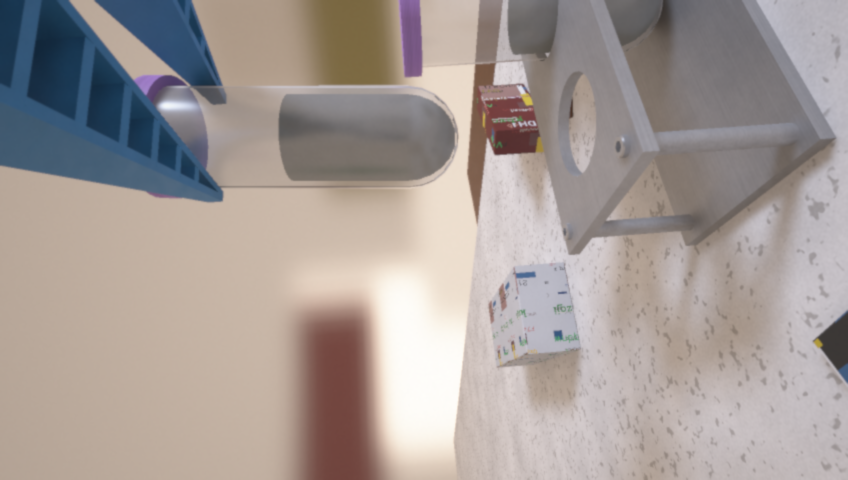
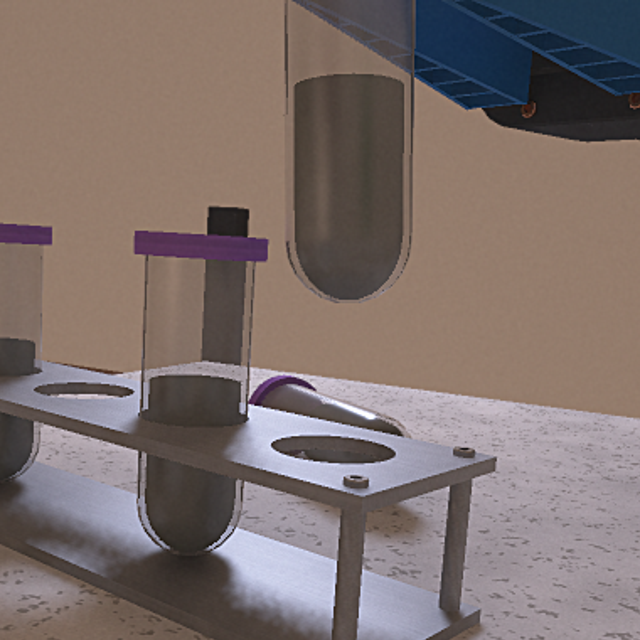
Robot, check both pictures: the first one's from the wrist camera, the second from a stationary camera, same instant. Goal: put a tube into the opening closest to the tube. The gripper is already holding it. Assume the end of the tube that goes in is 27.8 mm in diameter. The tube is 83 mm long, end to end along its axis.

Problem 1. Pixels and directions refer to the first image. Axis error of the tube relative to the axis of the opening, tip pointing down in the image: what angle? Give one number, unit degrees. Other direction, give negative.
3.9
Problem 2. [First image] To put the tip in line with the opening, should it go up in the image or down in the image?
Up
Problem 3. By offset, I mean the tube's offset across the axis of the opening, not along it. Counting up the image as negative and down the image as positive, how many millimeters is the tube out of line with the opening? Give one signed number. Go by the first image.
+1.4 mm
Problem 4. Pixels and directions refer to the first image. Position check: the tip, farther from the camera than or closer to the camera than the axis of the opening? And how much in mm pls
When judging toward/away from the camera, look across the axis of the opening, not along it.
Closer, 0.7 mm
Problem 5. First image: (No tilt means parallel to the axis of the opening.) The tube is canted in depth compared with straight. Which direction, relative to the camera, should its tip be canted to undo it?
Away from the camera
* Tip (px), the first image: (457, 138)
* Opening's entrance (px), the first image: (574, 125)
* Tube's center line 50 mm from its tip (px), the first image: (277, 138)
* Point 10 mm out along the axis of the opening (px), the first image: (539, 127)
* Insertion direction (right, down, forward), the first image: [1.00, -0.08, 0.03]
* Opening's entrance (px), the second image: (333, 448)
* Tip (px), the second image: (348, 303)
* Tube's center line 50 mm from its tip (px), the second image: (348, 67)
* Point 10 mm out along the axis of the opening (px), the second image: (336, 405)
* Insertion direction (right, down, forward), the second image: [-0.06, 0.98, 0.17]
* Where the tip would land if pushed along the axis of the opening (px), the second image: (337, 450)
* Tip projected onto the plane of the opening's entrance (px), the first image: (575, 130)
